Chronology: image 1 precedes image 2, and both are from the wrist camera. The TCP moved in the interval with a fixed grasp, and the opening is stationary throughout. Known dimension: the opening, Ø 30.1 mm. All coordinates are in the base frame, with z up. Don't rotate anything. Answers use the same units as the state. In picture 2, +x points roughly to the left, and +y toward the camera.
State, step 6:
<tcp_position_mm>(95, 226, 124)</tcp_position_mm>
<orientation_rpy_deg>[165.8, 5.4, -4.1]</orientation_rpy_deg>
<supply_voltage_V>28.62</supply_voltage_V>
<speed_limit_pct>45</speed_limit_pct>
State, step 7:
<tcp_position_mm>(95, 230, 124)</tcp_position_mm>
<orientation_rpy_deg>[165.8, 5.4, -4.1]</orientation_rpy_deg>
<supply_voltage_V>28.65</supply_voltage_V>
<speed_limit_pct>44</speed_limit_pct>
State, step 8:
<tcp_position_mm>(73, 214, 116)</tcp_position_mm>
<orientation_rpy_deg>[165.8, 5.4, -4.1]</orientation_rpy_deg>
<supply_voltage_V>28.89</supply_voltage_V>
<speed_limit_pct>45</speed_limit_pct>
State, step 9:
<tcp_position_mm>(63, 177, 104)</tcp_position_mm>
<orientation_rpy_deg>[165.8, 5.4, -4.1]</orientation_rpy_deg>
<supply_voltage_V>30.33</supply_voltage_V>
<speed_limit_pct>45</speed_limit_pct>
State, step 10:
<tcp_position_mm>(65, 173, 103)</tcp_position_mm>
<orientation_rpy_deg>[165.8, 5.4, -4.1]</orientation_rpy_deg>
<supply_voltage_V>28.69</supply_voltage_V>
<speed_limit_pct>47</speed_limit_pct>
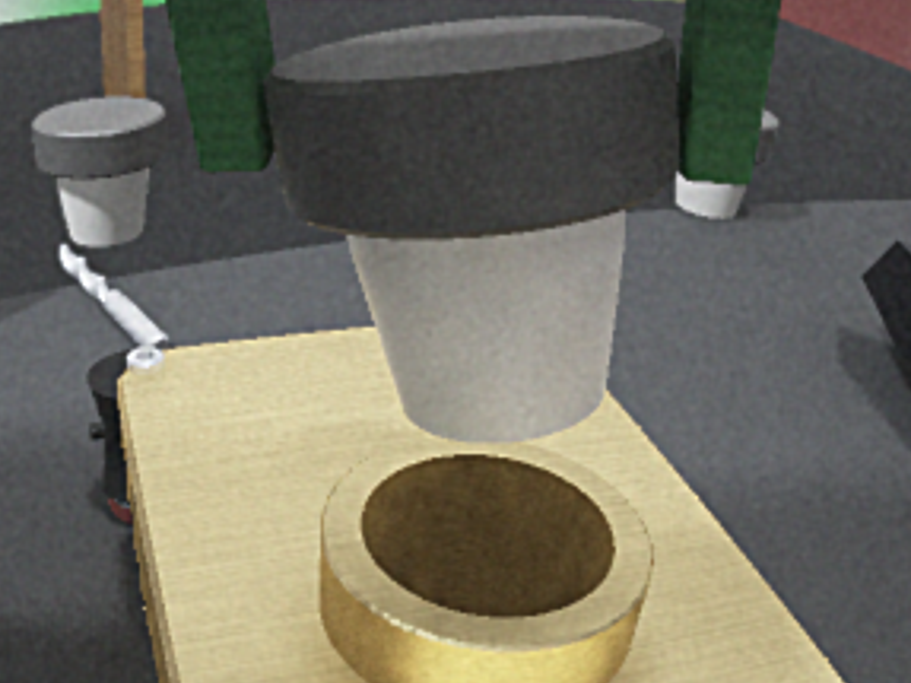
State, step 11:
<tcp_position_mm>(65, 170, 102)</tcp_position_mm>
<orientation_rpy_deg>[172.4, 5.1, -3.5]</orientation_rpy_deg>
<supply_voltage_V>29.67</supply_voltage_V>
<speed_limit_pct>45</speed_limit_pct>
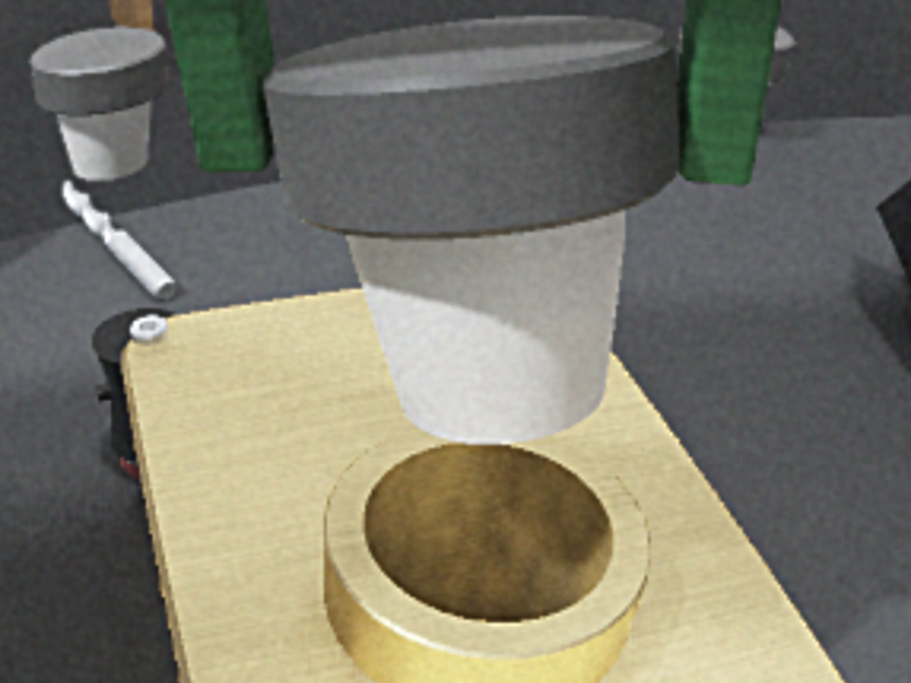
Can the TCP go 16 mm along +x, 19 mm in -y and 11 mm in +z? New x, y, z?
(81, 151, 113)

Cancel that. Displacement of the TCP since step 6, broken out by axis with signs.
(-30, -56, -22)

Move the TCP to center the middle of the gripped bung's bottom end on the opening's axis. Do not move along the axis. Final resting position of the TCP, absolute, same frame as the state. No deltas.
(65, 177, 102)
